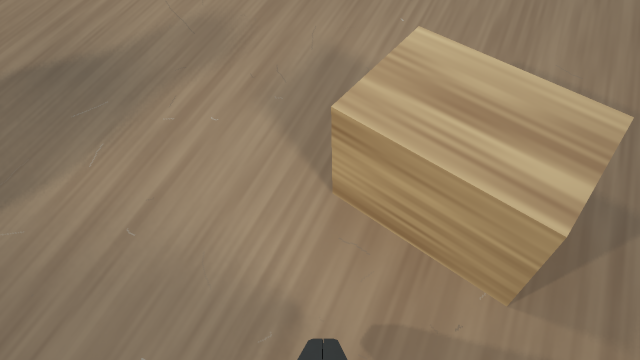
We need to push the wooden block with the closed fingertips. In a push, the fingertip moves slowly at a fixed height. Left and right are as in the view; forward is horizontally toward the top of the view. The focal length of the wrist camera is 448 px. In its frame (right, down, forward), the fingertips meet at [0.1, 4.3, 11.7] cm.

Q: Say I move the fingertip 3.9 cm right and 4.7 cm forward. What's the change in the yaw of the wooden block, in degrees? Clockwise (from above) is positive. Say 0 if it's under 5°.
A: 0

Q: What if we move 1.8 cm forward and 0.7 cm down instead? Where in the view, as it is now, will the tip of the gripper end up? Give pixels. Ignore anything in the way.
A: [323, 288]
